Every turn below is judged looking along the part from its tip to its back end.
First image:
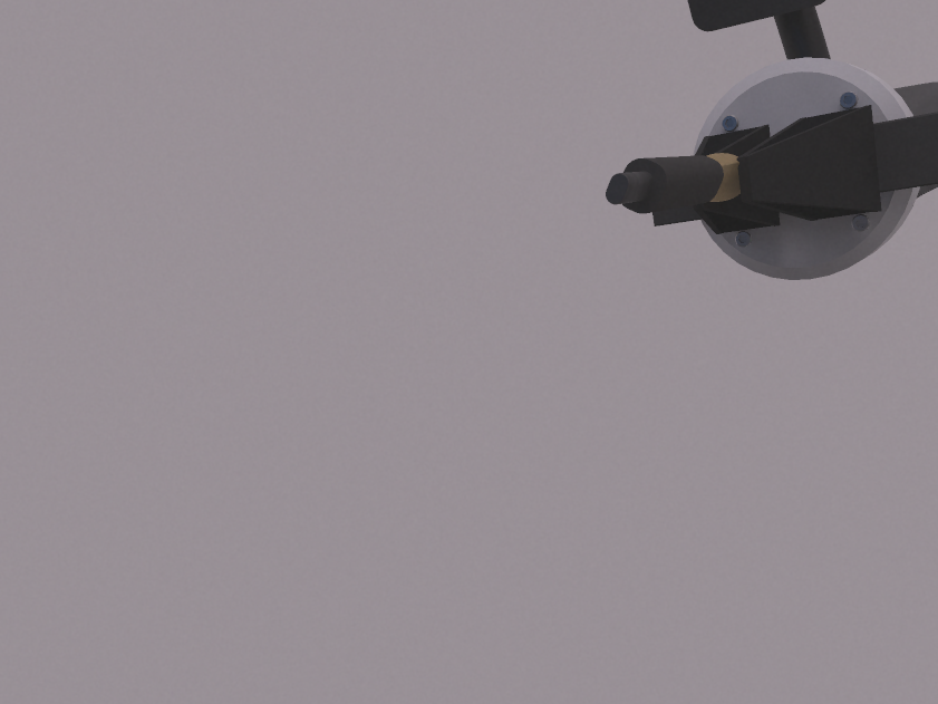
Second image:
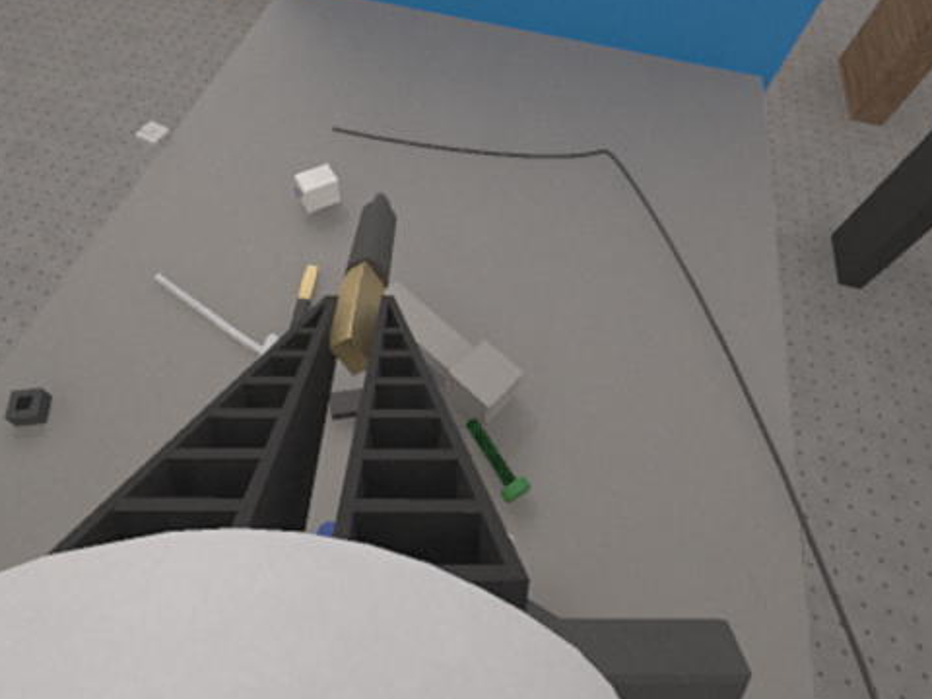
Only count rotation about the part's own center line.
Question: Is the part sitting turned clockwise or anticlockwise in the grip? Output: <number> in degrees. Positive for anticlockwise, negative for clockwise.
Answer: -32

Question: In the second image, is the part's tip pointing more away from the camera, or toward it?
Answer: away

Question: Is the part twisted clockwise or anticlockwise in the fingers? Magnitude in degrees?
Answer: 32° clockwise
